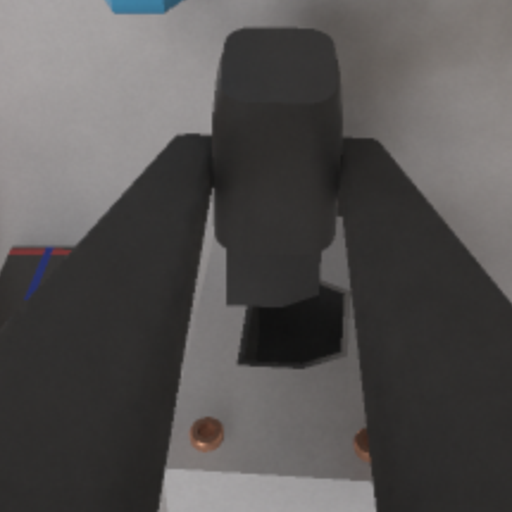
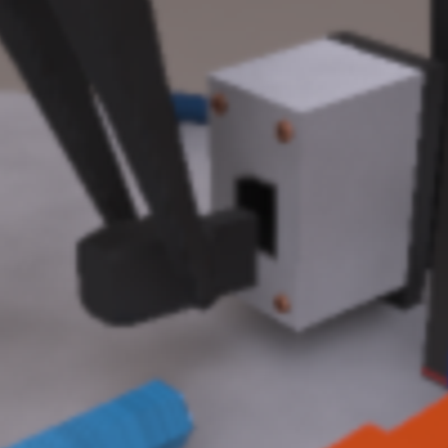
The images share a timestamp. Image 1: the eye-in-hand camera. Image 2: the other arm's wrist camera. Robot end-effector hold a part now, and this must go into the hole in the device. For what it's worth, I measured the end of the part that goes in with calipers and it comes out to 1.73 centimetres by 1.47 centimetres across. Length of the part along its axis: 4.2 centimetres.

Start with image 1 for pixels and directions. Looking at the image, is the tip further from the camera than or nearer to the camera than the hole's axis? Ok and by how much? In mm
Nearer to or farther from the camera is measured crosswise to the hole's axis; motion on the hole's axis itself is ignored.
4.4 mm further

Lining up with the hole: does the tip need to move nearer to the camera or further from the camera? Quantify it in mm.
4.4 mm nearer

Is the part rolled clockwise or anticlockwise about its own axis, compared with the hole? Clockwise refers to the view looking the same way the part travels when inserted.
Anticlockwise

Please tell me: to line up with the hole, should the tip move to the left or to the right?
Right

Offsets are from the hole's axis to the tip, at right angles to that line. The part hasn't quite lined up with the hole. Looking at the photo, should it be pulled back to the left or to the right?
It should be pulled back to the right.

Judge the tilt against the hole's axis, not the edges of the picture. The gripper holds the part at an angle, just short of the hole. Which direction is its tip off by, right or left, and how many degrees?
Left, 3 degrees

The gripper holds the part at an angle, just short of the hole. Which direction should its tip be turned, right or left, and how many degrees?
Right, 3 degrees

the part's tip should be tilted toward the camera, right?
yes

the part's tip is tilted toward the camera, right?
no

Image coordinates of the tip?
(273, 265)

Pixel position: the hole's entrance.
(296, 319)

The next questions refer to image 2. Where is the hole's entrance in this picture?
(255, 213)

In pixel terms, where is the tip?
(241, 243)

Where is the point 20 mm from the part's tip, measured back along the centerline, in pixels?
(173, 261)

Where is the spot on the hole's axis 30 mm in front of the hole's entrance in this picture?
(157, 249)

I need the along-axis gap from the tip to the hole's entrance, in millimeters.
7.8

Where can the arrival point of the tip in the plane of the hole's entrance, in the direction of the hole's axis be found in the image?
(265, 233)

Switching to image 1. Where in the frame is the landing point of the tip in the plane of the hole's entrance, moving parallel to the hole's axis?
(275, 300)
